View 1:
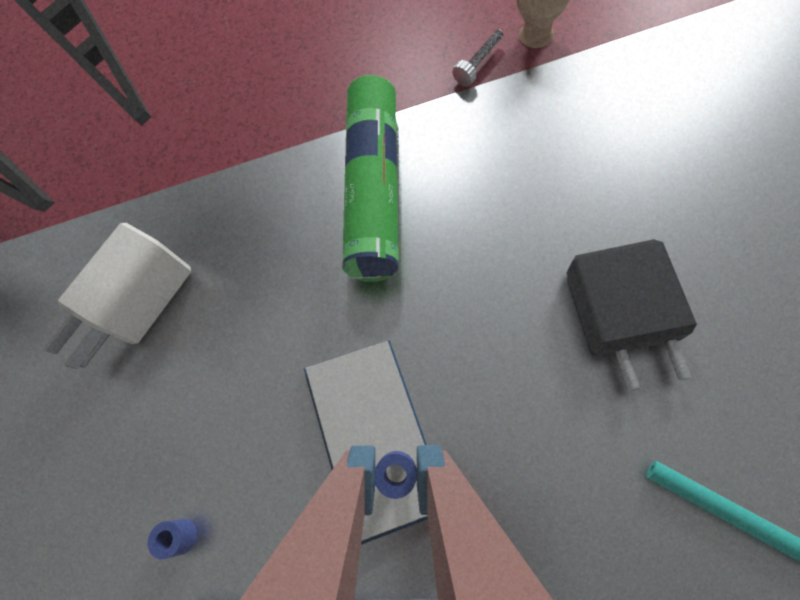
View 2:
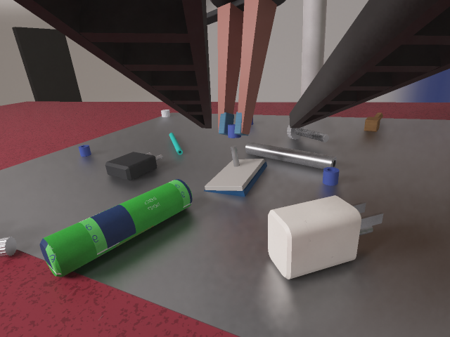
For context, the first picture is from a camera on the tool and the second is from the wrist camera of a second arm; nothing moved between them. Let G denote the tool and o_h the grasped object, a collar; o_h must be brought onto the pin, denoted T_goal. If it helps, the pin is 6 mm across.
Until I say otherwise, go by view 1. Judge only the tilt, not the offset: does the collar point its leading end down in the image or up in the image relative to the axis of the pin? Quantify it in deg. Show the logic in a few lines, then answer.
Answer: Leading end at (396, 471)
10 mm back along its center line: (395, 475)
If it were straight, that would be at (396, 469)
The difference has a component of 5.8 px down in the image
At about 3.46 px/mm, that's 5.8 / 3.46 = 1.7 mm
Its rear end leans asin(1.7 / 10) = 10° that way, so its leading end points up in the image
Answer: 10 degrees up

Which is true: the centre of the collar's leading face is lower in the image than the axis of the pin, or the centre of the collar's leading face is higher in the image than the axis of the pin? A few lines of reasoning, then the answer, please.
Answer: Leading end at (396, 471), pin at (397, 462)
Gap along the axis ≈ 8.3 mm
Pushed straight on, it lands at (397, 472)
Its miss has a component of 10.7 px down in the image
Scale that way ≈ 3.08 px/mm
Offset = 10.7 / 3.08 = 3.5 mm
Answer: Lower

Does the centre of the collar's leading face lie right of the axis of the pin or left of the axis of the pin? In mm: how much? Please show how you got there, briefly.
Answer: Leading end at (396, 471), pin at (397, 462)
Gap along the axis ≈ 8.3 mm
Pushed straight on, it lands at (397, 472)
Its miss has a component of 0.5 px left
Scale that way ≈ 2.93 px/mm
Offset = 0.5 / 2.93 = 0.2 mm
Answer: 0.2 mm left
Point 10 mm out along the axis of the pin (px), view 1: (397, 459)
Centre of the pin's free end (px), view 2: (233, 146)
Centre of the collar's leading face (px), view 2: (234, 137)
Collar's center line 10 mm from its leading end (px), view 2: (234, 127)
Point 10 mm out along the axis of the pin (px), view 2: (231, 136)
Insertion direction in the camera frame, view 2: [0.17, 0.93, 0.33]
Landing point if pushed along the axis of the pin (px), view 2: (235, 145)
